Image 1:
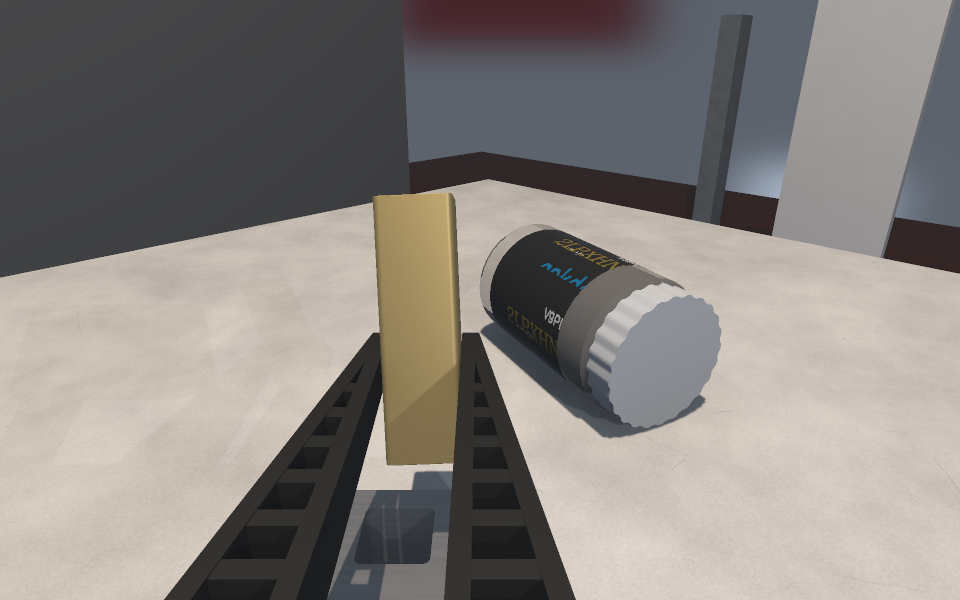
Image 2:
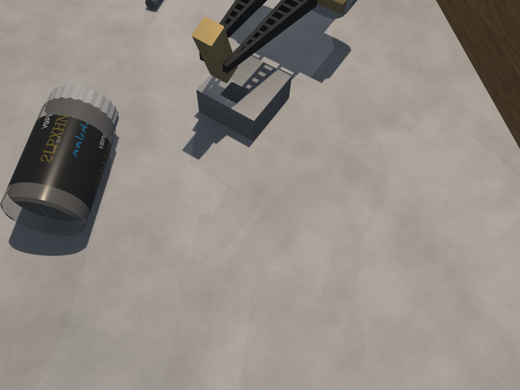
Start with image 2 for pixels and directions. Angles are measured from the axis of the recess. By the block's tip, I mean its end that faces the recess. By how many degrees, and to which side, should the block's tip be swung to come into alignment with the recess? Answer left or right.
9 degrees, left
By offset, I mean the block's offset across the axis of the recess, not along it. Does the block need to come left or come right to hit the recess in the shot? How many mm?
Right, 7 mm
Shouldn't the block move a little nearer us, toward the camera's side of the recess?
Yes
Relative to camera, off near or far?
Far
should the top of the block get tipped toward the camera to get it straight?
no
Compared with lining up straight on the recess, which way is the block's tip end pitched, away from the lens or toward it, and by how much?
Away from the lens, 17°
